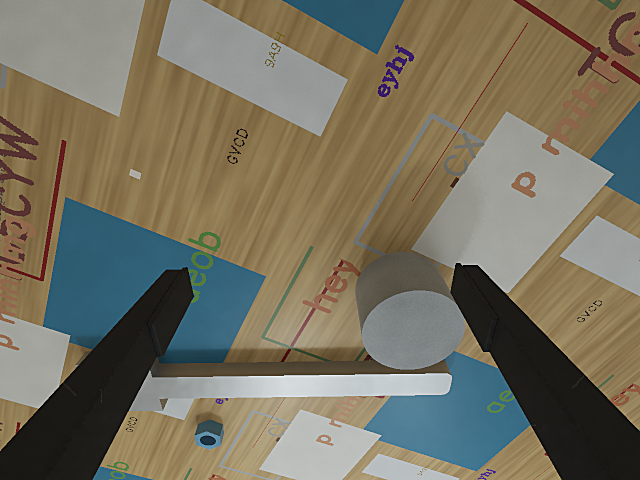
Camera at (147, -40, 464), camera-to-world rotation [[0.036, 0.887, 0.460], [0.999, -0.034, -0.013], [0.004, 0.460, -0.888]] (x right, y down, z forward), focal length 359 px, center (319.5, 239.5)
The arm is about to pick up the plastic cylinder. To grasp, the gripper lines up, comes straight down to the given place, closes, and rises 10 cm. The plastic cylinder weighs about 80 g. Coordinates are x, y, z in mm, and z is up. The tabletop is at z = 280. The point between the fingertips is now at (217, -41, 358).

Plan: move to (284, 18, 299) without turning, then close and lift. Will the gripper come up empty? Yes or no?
No

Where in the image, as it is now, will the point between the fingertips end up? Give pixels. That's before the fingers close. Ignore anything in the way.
(426, 316)

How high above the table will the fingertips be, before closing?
19 mm

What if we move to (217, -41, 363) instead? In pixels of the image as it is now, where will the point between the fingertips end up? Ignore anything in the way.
(321, 287)

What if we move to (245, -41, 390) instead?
(325, 412)

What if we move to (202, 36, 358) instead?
(553, 232)

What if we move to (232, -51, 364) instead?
(295, 322)

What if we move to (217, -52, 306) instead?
(298, 220)

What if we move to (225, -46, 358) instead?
(307, 298)

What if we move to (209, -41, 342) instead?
(320, 238)
